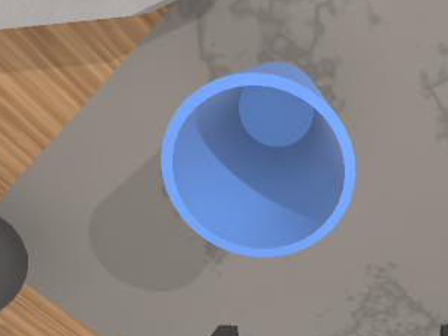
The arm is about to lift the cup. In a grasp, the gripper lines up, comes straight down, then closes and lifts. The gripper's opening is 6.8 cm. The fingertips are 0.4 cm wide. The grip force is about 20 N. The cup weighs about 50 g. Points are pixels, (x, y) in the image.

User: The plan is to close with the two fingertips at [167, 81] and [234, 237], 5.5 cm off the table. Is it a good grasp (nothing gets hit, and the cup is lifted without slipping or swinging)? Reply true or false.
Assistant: false
